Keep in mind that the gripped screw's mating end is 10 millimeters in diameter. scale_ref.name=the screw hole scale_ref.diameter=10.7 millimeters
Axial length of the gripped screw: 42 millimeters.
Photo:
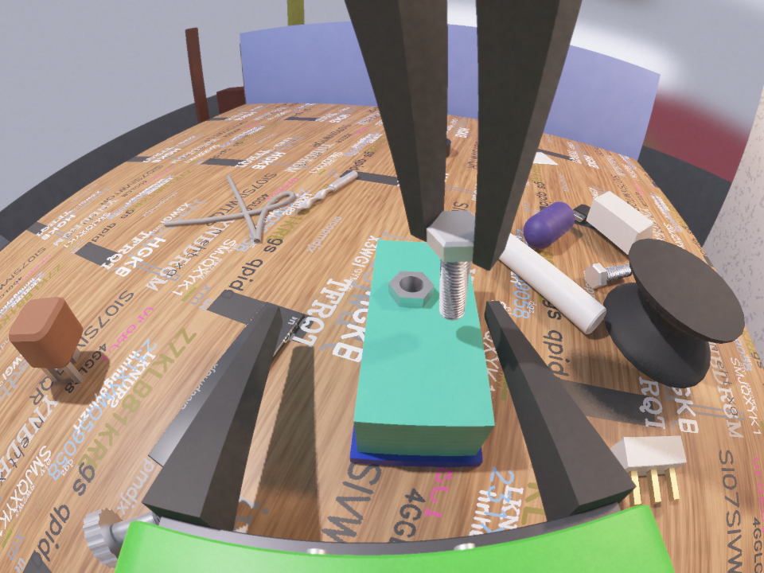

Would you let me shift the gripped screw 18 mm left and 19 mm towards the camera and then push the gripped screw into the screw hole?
Not yet. That move goes the wrong way. Tilt the gripped screw's top 5 deg right and 10 deg away from the camera, pivoting on its tip. Move the gripped screw 18 mm left and 19 mm away from the camera. Then slide it straight in.
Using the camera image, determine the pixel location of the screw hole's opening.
[411, 284]
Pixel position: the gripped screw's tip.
[452, 310]
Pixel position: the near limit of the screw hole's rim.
[409, 292]
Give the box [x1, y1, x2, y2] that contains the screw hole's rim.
[399, 276, 423, 292]
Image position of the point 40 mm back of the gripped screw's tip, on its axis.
[457, 231]
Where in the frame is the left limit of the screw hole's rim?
[399, 282]
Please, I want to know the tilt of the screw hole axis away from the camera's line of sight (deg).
49 deg
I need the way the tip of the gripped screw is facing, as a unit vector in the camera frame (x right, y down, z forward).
[0.10, 0.64, 0.76]
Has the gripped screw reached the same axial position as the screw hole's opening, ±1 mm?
no
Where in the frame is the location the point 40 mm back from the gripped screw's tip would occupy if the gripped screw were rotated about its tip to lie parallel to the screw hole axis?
[469, 218]
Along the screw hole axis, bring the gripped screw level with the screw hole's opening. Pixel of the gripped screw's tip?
[449, 322]
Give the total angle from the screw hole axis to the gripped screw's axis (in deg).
11 deg
